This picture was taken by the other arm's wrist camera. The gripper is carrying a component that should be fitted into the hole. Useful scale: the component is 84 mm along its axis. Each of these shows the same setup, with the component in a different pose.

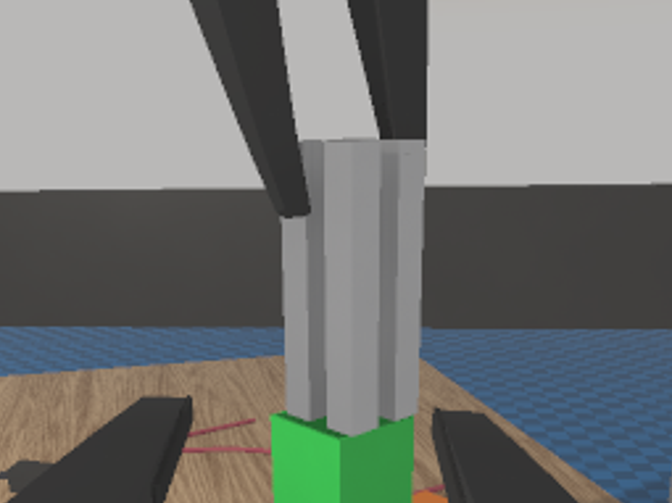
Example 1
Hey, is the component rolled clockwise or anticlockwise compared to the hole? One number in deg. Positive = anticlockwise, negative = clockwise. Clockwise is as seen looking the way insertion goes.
1

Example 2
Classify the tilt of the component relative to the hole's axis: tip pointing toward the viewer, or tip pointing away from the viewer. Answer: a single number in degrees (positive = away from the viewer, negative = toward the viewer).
1

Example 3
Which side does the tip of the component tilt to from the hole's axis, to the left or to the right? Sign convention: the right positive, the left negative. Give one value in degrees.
0
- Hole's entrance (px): [342, 415]

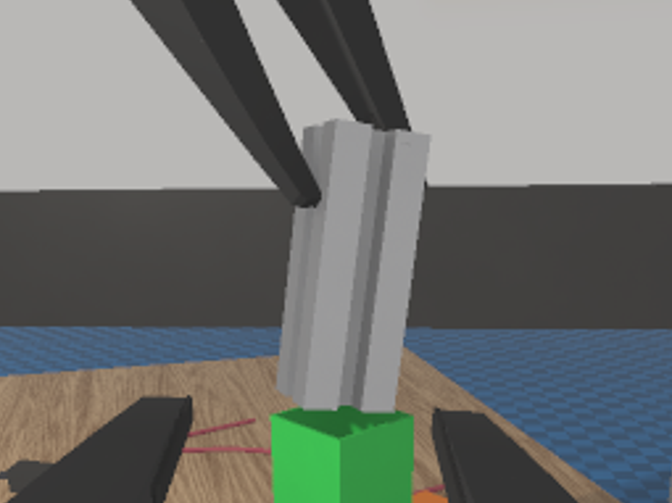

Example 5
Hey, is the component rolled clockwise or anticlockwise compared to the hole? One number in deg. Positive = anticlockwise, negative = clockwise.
-23

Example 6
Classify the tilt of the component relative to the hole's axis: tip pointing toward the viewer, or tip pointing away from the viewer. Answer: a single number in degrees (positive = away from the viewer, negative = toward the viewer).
-7

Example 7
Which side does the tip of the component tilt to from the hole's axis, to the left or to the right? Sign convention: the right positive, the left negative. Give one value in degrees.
-7
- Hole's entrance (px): [342, 415]

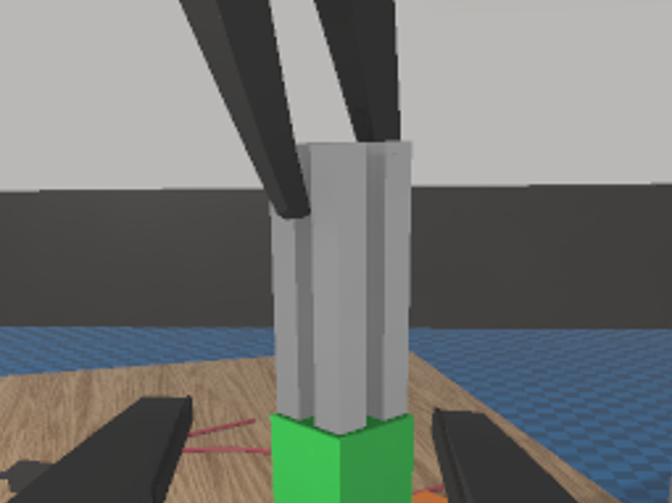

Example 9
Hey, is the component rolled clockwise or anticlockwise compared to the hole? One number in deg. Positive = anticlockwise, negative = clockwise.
0

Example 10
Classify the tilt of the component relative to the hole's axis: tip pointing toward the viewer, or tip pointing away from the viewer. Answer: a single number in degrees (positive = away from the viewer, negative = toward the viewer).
0

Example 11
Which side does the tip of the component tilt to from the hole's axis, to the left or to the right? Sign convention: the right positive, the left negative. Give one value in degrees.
0
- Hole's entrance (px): [342, 415]

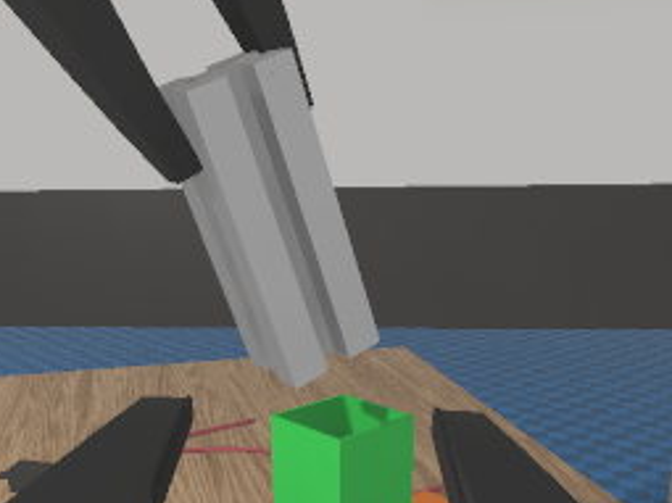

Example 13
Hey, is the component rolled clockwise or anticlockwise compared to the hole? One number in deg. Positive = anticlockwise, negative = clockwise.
-12

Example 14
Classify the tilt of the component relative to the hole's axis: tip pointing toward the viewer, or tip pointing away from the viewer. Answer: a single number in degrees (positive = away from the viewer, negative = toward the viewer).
13

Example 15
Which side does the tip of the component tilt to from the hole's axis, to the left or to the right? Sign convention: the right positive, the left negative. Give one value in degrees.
16
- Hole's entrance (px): [342, 415]

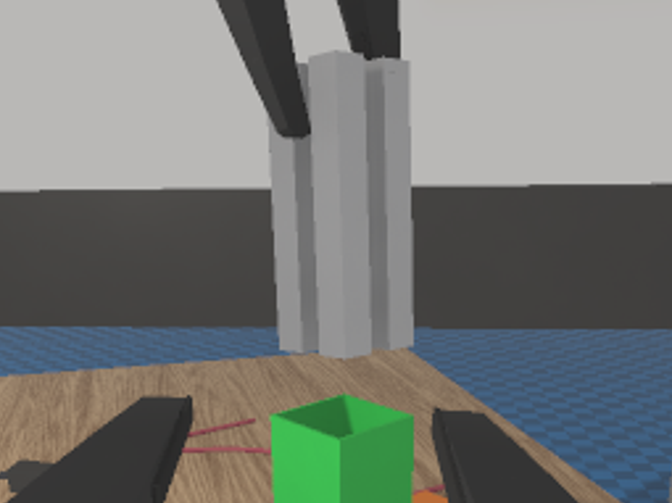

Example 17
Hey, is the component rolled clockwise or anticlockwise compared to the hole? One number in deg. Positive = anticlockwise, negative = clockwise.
1

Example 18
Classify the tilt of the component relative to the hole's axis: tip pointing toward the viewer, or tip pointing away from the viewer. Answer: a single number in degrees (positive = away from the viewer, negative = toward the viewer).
-5

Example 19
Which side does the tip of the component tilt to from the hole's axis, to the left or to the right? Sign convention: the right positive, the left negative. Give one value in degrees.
1
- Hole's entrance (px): [342, 415]

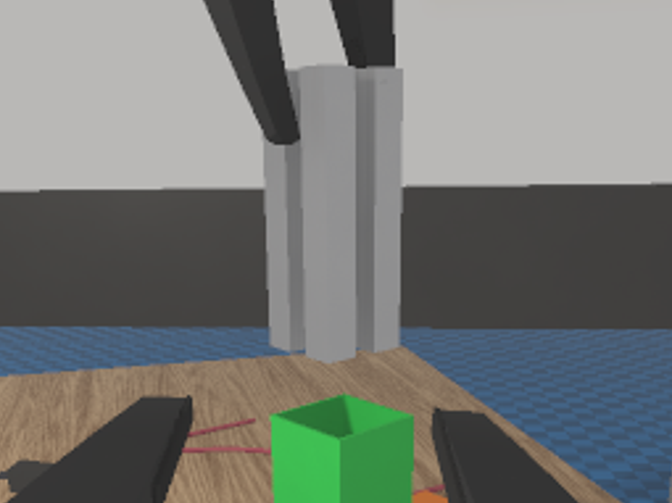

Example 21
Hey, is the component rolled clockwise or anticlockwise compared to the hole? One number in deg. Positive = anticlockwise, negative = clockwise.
-2

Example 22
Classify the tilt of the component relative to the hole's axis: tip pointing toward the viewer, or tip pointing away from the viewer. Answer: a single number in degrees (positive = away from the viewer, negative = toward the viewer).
0

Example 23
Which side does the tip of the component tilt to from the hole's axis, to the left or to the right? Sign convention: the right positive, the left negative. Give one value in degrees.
0
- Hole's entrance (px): [342, 415]

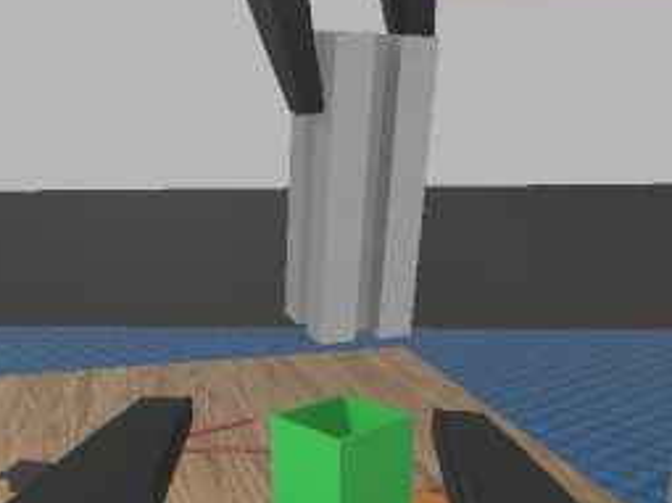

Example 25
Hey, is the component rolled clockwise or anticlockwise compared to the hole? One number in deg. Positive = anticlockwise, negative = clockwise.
-19

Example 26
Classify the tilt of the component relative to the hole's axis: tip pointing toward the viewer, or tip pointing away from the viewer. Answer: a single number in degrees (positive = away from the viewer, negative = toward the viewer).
7

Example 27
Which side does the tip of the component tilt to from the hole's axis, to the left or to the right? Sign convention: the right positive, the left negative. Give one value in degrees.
-4
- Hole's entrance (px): [342, 415]

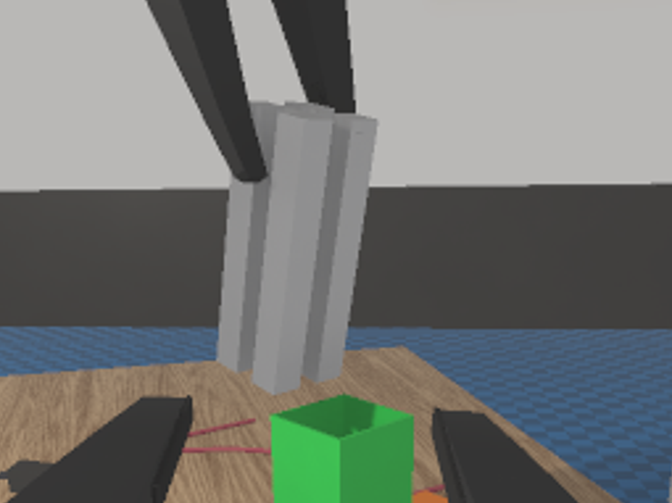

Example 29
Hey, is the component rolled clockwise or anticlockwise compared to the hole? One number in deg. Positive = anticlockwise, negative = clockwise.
2

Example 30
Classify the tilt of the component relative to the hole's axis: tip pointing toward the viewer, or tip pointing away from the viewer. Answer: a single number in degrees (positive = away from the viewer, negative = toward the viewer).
8

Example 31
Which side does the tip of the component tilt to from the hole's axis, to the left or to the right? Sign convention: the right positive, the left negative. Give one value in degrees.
-8
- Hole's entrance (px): [342, 415]
